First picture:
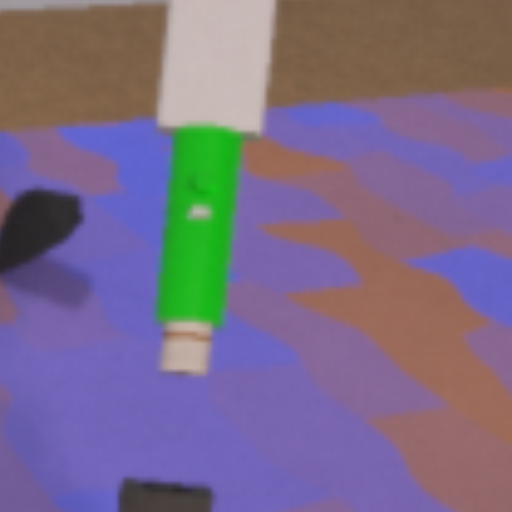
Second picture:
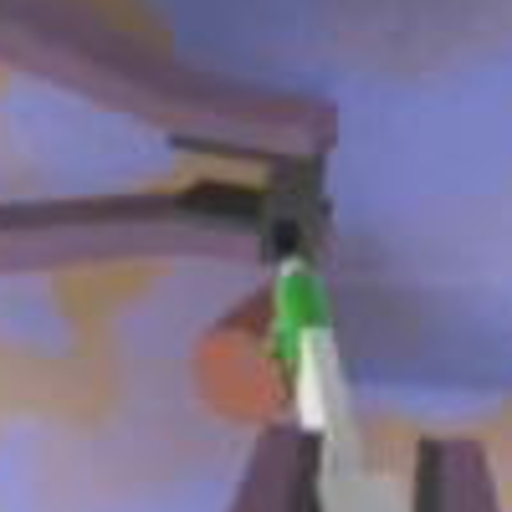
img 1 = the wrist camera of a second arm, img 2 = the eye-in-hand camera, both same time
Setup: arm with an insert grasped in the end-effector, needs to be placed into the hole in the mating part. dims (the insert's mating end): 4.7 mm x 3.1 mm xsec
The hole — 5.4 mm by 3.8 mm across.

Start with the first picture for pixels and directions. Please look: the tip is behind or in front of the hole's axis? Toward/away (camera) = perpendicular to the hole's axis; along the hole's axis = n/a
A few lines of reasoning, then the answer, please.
The first picture: tip at [183, 373], hole at [167, 487]
The second picture: tip at [294, 275], hole at [286, 234]
Let g be the gap along the axis, d the offset away from the first picture's camera, and s the offset to the right in the first picture
s ≈ 0.4 mm
In the first picture it looks 11.4 mm out along the axis: 0.99 g + 0.15 d = 11.4
In the second picture it looks 2.1 mm across the axis (right is positive): 0.99 d + 0.16 s = 2.1
Solving: g = 11.2 mm, d = 2.1 mm
Answer: Behind
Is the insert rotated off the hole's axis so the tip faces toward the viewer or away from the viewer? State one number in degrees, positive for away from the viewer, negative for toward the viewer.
-11
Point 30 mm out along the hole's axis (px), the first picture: [200, 173]
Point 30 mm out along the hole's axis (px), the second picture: [262, 342]
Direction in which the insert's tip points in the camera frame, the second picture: [-0.08, -0.50, 0.86]
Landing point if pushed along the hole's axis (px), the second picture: [301, 238]
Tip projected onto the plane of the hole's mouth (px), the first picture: [171, 485]
